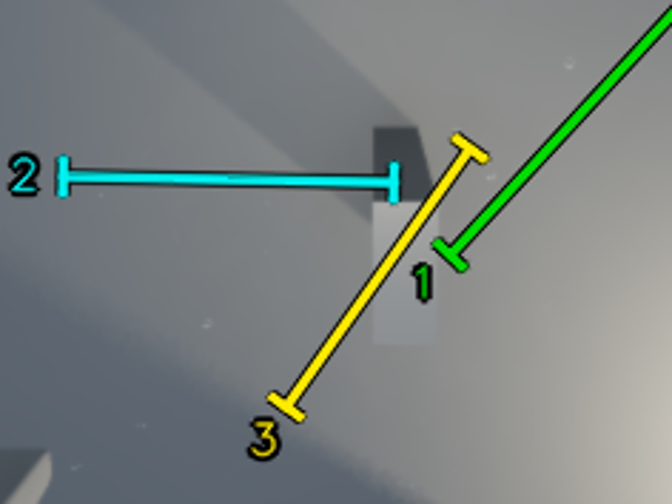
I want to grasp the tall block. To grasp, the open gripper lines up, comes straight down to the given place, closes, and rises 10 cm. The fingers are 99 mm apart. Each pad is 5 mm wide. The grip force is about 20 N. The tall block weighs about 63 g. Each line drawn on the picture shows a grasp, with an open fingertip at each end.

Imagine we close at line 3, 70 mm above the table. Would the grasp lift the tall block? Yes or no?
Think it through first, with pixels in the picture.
Open fingertips: [286, 407] and [469, 148]
Way in: clear.
The fingers overlap it by 46 mm from their tips.
They only catch its edge, so the first finger pushes it aside.
Answer: No
